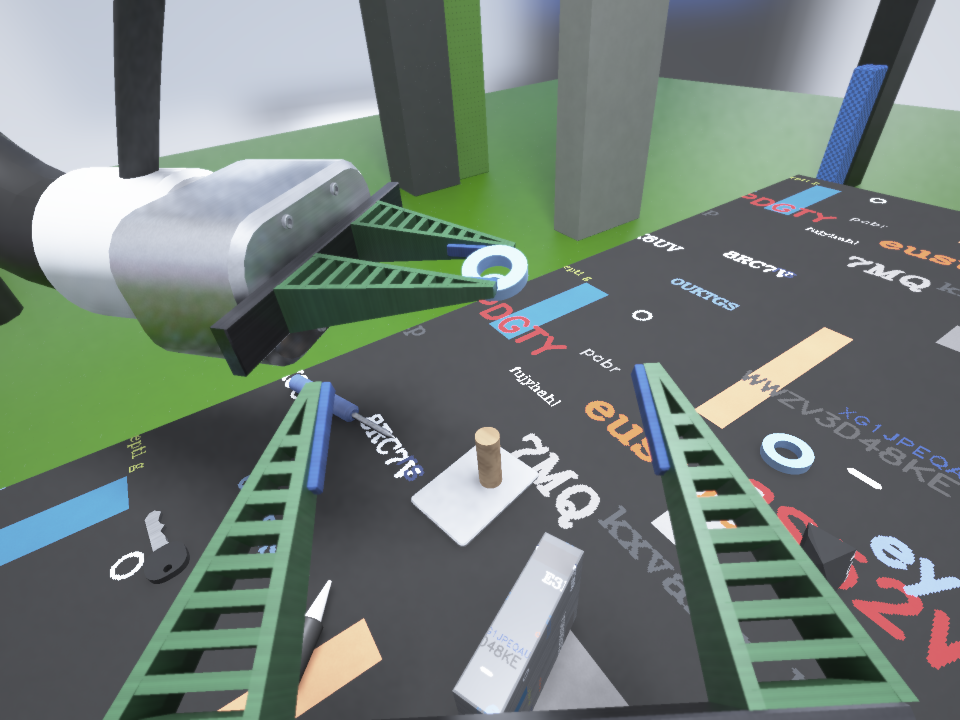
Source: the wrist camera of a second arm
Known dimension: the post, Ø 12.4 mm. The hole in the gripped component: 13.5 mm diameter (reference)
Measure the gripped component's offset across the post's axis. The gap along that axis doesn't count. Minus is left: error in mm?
8.5 mm
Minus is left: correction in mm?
-8.5 mm
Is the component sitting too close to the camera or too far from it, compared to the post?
Too close
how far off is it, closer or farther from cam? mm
closer, 2.9 mm
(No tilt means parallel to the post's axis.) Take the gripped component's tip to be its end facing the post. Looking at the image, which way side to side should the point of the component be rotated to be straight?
Left
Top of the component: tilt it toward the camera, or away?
Away
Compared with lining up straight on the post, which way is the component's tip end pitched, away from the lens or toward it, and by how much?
Away from the lens, 15°
